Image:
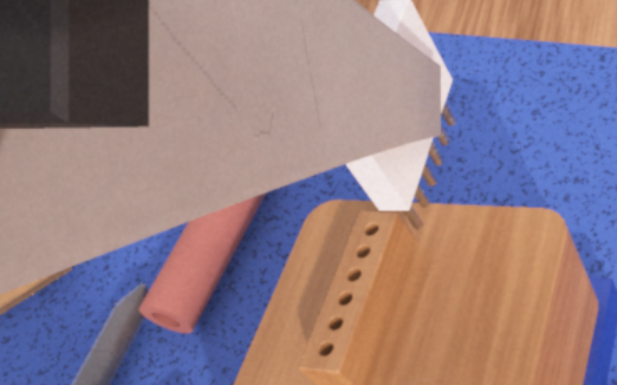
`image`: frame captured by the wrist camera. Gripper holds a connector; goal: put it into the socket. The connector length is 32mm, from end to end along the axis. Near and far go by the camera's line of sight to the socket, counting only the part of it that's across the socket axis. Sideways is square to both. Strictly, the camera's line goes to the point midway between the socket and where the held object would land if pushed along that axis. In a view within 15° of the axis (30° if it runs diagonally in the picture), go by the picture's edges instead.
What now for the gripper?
Shift the connector 26 mm left and 12 mm closer to the camera. Then push it straight in.
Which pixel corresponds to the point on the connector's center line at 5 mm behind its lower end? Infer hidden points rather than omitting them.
(426, 156)
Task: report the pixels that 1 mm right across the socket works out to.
5.5
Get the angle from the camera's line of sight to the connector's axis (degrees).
44
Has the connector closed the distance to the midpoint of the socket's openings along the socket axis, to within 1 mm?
Yes
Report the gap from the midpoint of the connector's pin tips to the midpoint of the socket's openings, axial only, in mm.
0
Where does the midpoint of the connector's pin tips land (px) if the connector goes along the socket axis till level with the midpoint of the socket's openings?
(435, 172)
